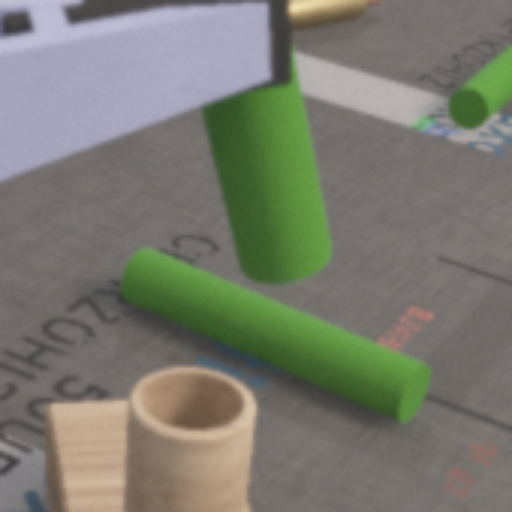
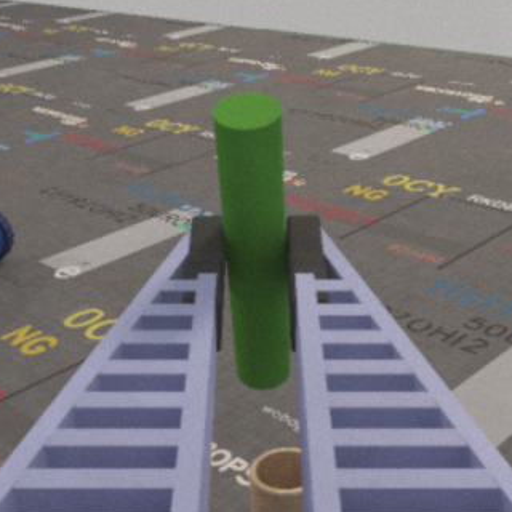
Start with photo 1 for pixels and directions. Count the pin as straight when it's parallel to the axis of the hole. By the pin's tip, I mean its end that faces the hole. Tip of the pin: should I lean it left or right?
Left.

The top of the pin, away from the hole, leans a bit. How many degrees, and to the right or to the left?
16.2° to the left

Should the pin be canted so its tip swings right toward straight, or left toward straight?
Left

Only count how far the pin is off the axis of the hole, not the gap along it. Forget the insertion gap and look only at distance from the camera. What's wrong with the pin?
Too far from the camera.

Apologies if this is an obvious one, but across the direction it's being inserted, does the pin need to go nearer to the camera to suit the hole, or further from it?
nearer

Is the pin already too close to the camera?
No

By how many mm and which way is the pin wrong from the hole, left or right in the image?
10 mm right

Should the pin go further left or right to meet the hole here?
left

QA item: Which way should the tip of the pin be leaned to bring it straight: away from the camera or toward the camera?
The tip should be leaned 5.5° toward the camera.

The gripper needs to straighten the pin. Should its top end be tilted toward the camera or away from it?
away
